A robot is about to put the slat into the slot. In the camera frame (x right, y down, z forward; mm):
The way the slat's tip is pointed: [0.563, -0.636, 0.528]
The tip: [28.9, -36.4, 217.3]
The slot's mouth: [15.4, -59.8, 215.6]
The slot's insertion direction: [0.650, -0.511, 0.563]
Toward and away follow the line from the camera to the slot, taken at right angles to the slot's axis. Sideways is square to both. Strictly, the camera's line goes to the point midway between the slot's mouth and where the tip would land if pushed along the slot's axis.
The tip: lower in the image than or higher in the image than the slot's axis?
Lower

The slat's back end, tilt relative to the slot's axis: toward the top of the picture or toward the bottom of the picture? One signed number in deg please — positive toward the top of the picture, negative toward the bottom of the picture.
-9

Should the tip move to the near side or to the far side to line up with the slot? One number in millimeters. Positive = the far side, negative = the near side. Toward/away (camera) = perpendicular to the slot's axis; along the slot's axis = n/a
0.7
